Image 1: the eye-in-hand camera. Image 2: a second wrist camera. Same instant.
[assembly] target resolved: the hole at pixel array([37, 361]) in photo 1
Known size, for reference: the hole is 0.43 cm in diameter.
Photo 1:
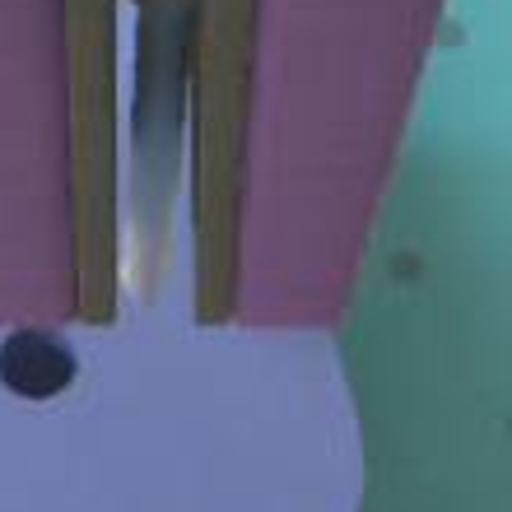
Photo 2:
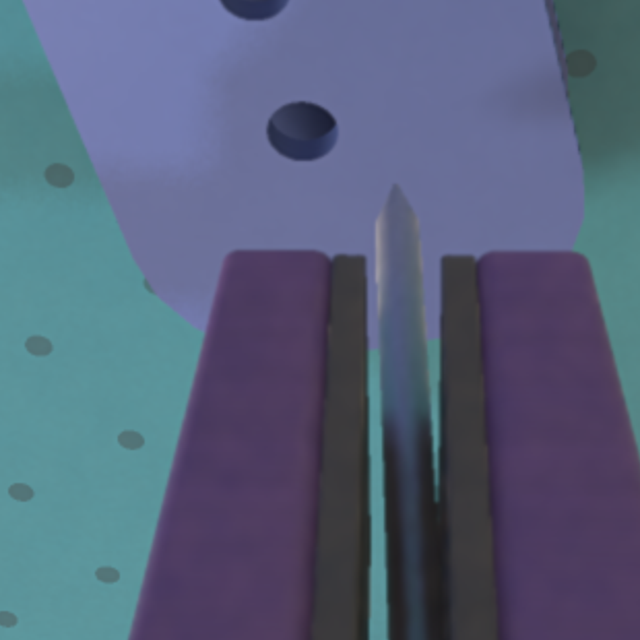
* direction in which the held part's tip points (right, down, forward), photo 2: [0.07, -0.60, 0.80]
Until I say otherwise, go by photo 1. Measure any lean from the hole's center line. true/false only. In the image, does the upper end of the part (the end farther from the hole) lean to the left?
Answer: false
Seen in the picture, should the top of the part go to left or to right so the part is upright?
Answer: left
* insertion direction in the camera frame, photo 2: [0.10, -0.58, 0.81]
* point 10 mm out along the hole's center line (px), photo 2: (293, 232)
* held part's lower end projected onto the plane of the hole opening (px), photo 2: (396, 126)
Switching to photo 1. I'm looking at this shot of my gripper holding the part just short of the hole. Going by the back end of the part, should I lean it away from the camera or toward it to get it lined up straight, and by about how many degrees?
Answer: Away from the camera, 2°
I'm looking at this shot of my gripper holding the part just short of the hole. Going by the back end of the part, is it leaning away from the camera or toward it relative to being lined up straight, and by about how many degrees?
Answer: Toward the camera, 2°
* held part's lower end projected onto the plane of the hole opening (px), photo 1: (143, 355)
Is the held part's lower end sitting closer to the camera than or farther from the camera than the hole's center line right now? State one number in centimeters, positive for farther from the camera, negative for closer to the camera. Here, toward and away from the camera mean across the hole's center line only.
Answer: 0.0
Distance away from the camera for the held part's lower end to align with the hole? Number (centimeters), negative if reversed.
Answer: 0.0
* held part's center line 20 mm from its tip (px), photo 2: (407, 442)
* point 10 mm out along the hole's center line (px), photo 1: (29, 277)
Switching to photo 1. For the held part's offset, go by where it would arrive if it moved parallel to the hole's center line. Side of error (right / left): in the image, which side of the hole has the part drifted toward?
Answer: Right
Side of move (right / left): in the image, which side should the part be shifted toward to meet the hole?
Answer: Left
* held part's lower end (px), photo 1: (143, 306)
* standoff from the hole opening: 0.6 cm
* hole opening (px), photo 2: (302, 131)
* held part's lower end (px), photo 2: (395, 185)
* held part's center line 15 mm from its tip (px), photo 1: (153, 171)
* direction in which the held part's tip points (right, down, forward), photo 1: [-0.03, 0.50, 0.87]
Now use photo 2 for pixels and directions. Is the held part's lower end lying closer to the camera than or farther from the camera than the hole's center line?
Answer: closer
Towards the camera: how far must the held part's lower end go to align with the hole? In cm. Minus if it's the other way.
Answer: -0.1
